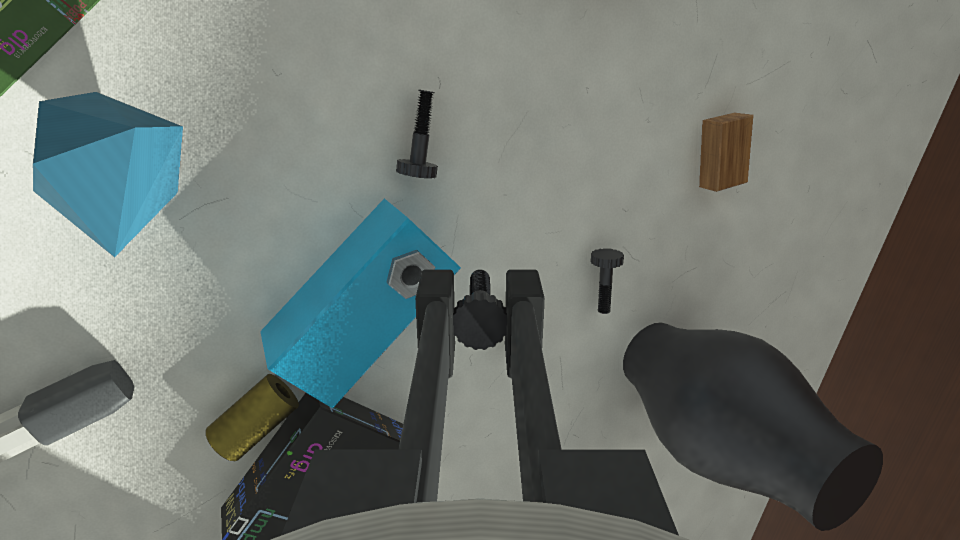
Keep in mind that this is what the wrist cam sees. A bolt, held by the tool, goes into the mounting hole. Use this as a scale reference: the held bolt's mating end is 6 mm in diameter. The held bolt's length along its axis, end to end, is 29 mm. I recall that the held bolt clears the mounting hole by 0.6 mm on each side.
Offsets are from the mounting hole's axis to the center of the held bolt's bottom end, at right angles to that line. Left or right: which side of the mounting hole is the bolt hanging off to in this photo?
right

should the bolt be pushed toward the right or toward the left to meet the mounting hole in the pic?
toward the left

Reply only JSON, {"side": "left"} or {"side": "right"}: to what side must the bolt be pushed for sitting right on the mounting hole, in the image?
{"side": "left"}

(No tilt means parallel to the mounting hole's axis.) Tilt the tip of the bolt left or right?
Left

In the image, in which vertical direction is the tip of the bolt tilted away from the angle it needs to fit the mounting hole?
Up

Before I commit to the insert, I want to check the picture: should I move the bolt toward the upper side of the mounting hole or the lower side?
Move it toward the lower side in the picture.

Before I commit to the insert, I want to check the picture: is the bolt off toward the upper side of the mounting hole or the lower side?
It's off toward the upper side in the picture.

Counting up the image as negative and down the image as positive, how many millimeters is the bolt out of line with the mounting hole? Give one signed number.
-6.6 mm
